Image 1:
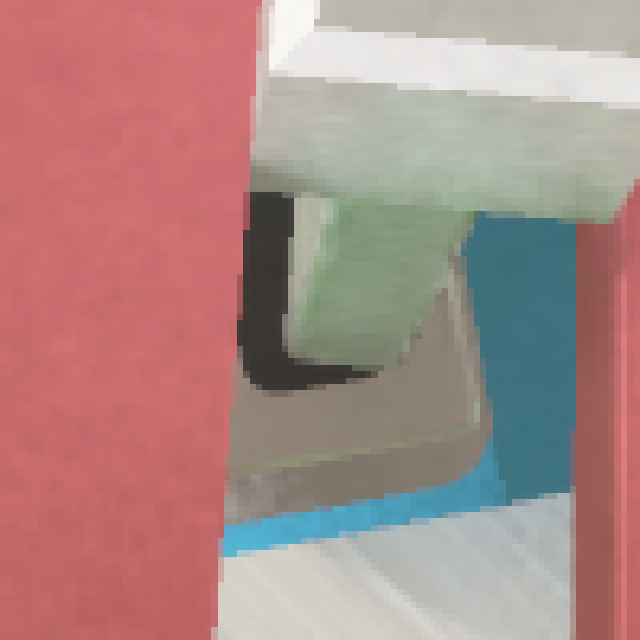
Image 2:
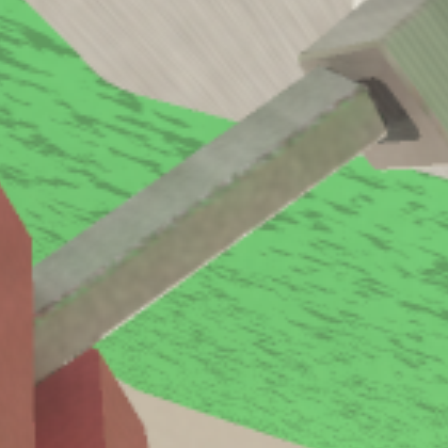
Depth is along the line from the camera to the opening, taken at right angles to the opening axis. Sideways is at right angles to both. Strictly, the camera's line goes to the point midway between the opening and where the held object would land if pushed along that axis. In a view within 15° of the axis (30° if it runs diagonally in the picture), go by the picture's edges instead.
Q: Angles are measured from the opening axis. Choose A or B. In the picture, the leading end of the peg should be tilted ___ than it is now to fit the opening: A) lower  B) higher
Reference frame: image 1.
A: B
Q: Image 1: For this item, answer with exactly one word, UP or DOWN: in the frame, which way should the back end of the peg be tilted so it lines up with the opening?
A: DOWN
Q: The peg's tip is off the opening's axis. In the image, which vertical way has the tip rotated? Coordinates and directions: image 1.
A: Down
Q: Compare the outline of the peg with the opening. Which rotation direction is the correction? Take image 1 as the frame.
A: Counterclockwise
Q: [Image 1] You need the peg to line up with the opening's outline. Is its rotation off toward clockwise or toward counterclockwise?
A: It's off toward clockwise.
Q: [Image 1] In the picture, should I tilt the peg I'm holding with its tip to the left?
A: No
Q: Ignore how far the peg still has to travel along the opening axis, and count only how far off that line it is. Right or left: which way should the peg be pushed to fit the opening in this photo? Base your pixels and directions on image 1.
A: It should be pushed to the left.
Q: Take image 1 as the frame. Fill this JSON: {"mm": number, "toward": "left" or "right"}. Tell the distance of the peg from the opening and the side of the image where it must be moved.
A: {"mm": 2, "toward": "left"}
